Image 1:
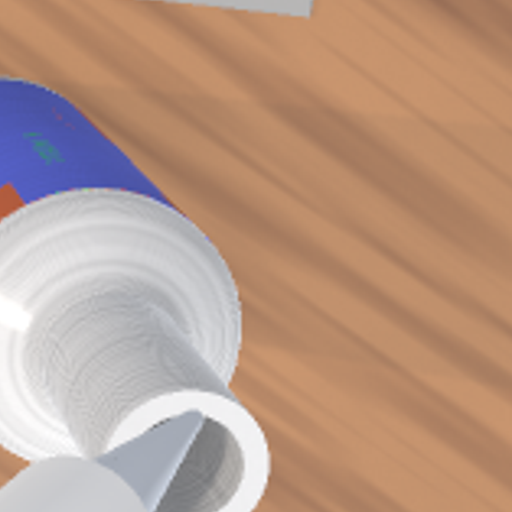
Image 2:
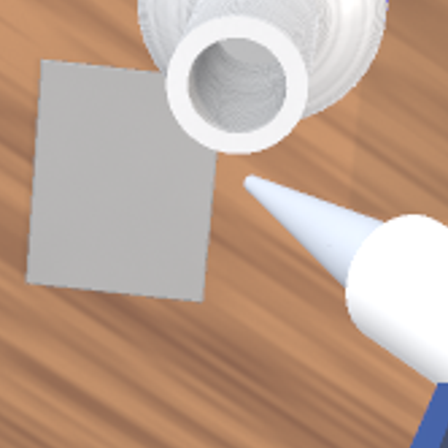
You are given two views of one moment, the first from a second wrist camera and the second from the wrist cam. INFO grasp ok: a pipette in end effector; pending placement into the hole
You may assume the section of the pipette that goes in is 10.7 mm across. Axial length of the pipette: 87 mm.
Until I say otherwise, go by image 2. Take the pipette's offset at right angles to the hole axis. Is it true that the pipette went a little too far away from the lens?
Yes

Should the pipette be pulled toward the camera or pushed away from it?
pulled

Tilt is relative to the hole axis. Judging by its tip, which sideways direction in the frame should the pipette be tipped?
Right

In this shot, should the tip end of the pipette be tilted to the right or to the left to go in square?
It should be tilted to the right.

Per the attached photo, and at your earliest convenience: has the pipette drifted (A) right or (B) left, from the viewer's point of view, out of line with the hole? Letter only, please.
A

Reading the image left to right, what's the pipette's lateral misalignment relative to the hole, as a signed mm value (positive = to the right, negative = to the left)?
+5.3 mm
